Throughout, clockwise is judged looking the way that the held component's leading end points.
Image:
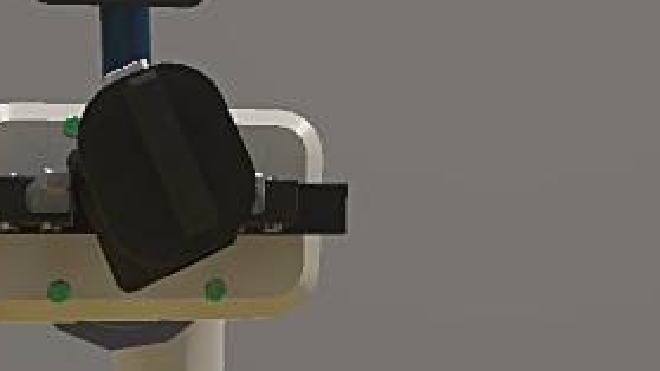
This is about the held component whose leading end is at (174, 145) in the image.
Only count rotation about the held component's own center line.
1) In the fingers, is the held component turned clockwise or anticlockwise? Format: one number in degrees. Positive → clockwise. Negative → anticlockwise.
27
